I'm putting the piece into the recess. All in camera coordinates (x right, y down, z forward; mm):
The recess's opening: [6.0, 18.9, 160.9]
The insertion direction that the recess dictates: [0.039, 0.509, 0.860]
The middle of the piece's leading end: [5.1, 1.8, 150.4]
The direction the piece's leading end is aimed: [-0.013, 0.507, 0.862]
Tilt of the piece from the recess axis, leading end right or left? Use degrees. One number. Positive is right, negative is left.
-3
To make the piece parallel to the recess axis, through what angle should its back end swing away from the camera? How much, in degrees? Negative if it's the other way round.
0
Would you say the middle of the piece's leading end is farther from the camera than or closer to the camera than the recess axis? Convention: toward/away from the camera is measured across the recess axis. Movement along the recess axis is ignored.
farther
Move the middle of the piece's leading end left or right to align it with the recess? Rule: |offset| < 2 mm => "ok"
ok
